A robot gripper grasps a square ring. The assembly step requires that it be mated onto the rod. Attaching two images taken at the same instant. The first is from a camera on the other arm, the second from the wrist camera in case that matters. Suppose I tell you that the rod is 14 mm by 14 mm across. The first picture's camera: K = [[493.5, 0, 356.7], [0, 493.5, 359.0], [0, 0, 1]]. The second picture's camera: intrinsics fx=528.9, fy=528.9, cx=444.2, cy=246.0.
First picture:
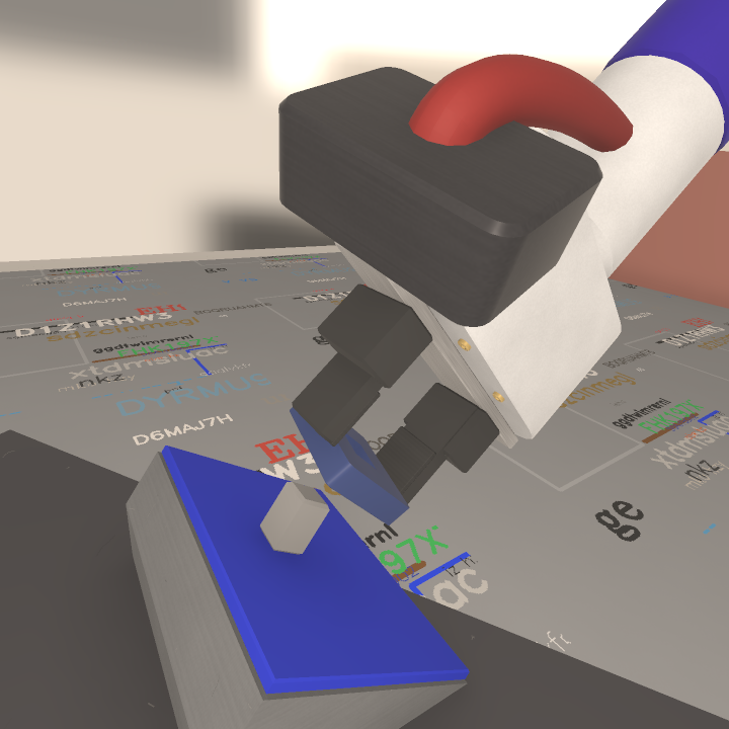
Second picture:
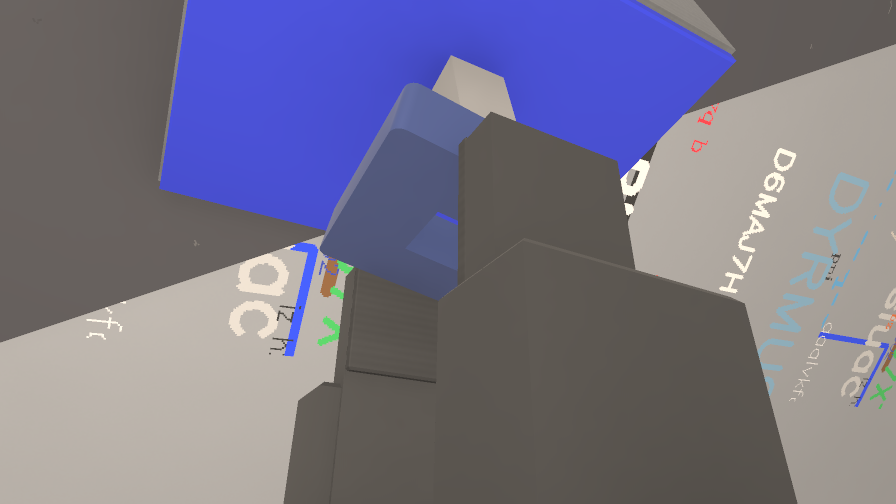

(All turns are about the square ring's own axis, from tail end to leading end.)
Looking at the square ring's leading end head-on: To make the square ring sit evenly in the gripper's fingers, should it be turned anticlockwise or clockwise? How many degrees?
1° anticlockwise
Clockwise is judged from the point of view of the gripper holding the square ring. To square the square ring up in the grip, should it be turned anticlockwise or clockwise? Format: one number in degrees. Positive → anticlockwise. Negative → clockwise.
-1
